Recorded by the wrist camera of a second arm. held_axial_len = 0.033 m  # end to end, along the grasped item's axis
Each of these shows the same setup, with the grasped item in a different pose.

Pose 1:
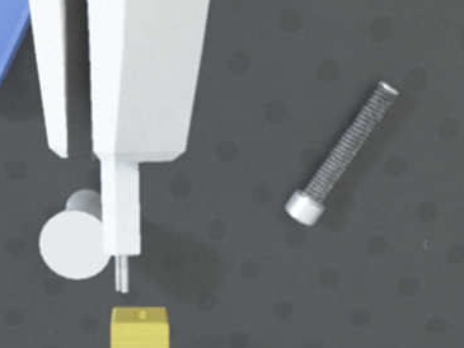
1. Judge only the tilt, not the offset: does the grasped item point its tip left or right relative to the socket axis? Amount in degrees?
right, 1°
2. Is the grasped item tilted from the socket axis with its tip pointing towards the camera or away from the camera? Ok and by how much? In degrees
towards, 5°
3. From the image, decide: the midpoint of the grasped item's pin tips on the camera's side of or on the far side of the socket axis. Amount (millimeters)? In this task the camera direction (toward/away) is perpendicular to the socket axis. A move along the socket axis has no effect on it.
far side, 2 mm
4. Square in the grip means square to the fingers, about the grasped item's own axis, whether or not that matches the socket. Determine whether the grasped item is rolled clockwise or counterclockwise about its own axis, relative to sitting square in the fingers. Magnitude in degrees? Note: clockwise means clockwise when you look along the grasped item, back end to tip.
clockwise, 14°

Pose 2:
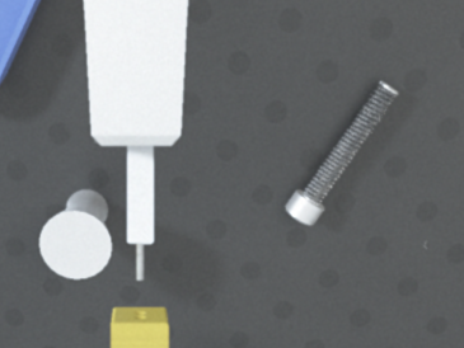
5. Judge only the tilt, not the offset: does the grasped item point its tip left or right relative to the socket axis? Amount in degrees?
0°
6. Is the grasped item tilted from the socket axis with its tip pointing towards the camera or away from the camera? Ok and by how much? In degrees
0°
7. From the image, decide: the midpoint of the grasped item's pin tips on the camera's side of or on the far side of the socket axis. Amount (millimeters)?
0 mm
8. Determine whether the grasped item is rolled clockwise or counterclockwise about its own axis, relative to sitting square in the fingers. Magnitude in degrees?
0°

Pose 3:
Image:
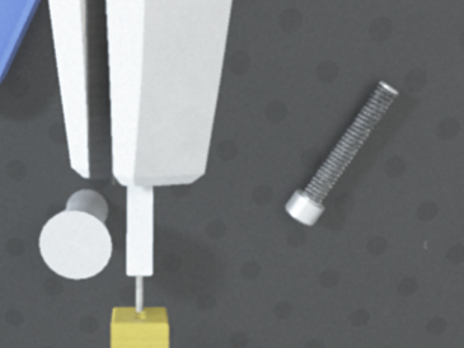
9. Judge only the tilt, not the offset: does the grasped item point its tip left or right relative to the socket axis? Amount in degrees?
0°
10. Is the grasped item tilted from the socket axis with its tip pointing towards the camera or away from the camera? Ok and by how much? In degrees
towards, 5°
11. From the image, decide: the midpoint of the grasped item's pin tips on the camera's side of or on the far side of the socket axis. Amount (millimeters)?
far side, 3 mm
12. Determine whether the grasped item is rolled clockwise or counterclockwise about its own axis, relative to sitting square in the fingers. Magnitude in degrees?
clockwise, 32°

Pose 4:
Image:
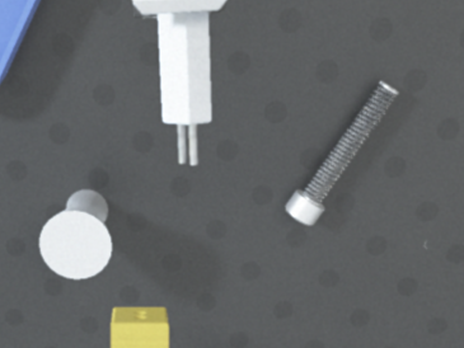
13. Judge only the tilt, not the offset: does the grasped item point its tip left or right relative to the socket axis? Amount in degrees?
right, 3°
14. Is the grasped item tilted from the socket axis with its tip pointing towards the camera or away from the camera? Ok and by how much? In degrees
away, 3°
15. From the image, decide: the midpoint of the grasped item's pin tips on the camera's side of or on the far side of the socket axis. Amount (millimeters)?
camera's side, 4 mm
